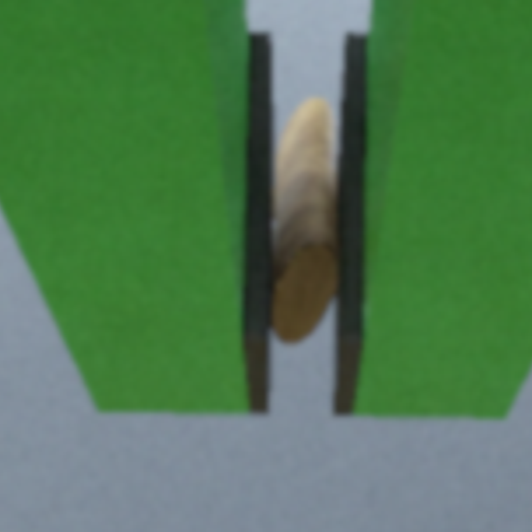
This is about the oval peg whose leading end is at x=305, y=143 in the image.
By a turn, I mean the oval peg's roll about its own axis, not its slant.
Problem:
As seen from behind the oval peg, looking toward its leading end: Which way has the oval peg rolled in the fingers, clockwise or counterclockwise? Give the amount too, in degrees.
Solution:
Clockwise, 18 deg

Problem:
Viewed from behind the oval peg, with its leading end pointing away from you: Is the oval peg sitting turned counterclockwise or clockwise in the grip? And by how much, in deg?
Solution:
Clockwise, 18 deg

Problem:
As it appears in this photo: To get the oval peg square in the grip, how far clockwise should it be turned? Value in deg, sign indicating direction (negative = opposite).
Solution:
-18
